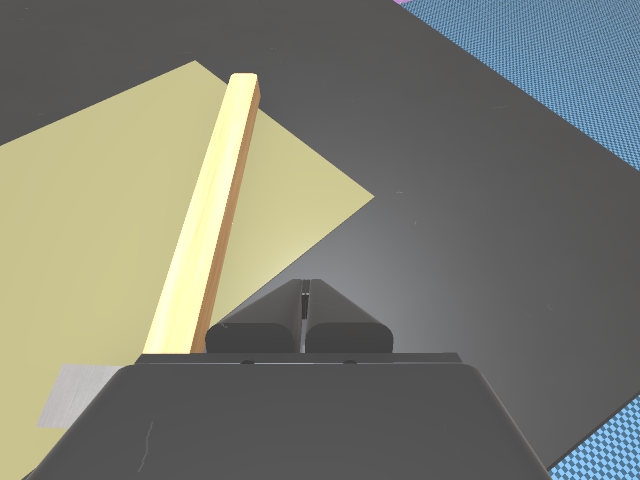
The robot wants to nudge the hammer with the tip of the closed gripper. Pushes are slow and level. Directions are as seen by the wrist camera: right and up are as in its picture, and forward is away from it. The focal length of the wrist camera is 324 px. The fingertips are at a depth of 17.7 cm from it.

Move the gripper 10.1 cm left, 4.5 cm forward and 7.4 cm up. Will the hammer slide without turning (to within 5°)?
No.
